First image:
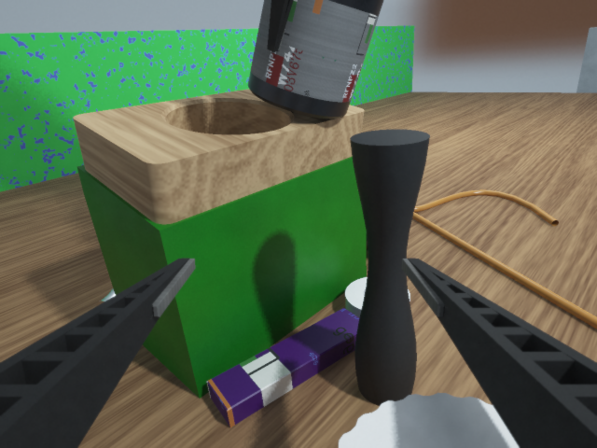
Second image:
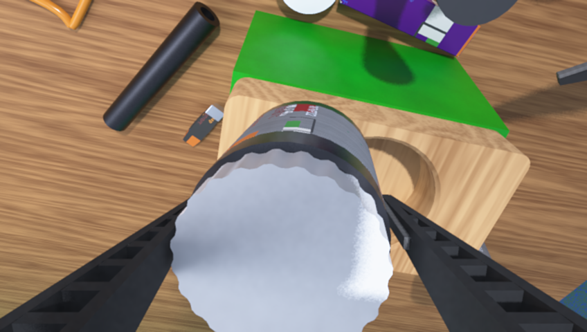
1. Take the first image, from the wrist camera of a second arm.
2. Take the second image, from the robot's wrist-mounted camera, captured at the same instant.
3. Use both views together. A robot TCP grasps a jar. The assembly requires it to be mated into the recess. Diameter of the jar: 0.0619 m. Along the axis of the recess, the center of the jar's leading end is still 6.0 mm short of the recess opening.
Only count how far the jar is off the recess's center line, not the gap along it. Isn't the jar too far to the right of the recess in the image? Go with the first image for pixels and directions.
Yes

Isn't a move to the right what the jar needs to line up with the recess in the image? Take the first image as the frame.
No

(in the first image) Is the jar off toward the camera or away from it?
away

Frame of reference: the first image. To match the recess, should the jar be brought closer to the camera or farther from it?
Closer
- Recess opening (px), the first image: (229, 113)
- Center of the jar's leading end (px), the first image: (297, 100)
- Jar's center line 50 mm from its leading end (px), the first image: (320, 10)
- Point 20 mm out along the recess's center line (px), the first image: (228, 77)
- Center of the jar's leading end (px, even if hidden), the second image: (304, 165)
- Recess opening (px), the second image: (367, 201)
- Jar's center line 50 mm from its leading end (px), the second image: (291, 214)
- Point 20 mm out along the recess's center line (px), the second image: (374, 226)
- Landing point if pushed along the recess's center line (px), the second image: (303, 159)
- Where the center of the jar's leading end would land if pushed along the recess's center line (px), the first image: (296, 110)

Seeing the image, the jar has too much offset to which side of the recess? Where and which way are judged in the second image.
The left

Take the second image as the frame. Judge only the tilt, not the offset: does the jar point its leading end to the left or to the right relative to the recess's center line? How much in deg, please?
Right, 4°

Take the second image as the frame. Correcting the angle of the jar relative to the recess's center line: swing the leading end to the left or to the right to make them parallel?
Left

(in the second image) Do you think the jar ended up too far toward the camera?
Yes
